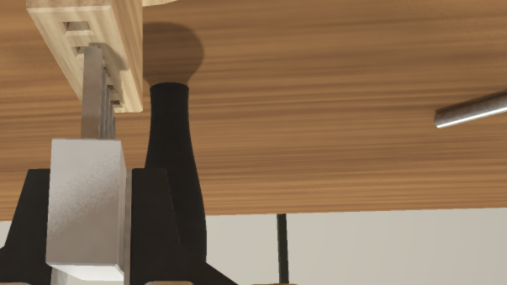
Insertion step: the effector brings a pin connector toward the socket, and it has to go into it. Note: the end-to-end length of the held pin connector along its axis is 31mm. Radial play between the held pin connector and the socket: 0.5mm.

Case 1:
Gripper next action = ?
Roll the pin connector 4 degrees counterclockwise, as seen from its rear end. Move the pin connector 1.1 mm left and 4.7 mm towards the camera. Then guide it straight in.
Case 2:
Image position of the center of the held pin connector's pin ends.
(102, 89)
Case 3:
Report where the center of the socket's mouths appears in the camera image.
(96, 72)
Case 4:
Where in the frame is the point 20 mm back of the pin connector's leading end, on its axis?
(98, 208)
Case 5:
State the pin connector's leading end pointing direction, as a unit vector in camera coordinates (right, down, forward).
[0.02, -0.99, 0.17]
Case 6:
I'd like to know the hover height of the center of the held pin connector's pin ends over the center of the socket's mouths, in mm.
1.2
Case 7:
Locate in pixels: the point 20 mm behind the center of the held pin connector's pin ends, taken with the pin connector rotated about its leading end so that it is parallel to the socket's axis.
(101, 208)
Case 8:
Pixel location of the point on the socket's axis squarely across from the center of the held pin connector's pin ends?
(96, 79)
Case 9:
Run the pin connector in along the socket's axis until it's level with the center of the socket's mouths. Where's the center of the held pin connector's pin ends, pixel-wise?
(102, 82)
